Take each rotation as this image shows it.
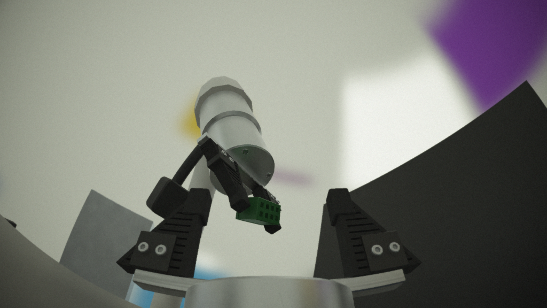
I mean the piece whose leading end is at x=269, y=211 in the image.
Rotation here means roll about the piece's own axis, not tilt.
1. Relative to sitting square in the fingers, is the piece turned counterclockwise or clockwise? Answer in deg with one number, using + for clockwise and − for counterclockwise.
-14.1
